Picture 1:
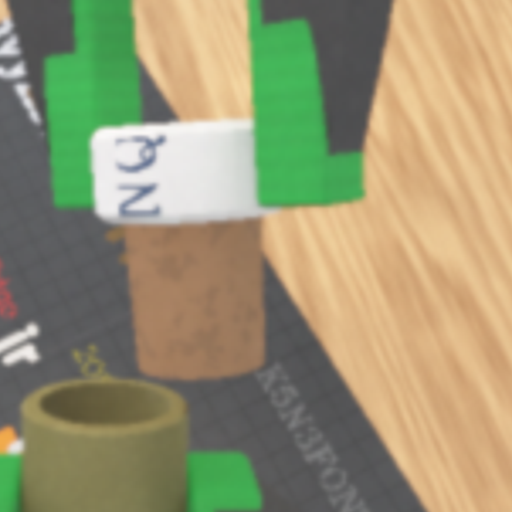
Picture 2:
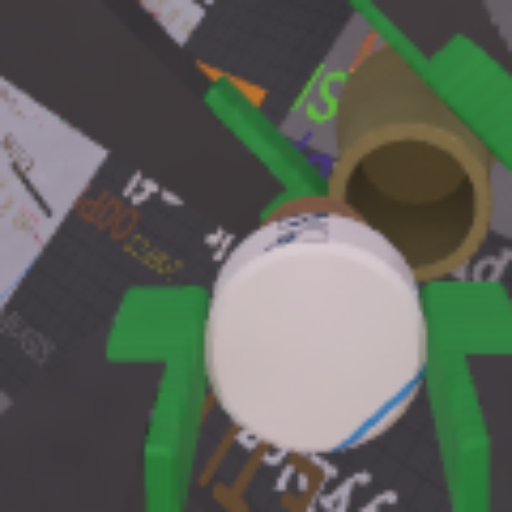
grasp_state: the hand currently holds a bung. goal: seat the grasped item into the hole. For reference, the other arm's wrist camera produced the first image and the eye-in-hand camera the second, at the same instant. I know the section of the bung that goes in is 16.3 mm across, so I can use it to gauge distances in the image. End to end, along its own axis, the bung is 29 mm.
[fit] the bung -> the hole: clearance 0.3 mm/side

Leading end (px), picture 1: (201, 364)
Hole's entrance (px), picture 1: (105, 402)
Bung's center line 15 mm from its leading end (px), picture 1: (194, 241)
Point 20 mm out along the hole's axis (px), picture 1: (107, 247)
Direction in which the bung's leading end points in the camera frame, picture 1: [0.07, 0.99, 0.10]
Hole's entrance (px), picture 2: (409, 204)
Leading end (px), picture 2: (314, 255)
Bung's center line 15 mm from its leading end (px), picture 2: (315, 300)
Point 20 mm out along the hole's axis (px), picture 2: (403, 256)
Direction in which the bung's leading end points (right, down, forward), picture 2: [-0.02, -0.14, 0.99]
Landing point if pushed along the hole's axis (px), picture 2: (320, 238)
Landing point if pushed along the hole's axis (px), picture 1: (200, 414)
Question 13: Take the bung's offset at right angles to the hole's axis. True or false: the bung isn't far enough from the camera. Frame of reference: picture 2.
False
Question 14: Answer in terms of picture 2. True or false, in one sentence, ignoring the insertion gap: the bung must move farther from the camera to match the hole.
False, it must not move farther from the camera.
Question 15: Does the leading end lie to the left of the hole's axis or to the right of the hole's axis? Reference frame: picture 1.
Right
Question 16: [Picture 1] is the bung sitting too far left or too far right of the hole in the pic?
too far right
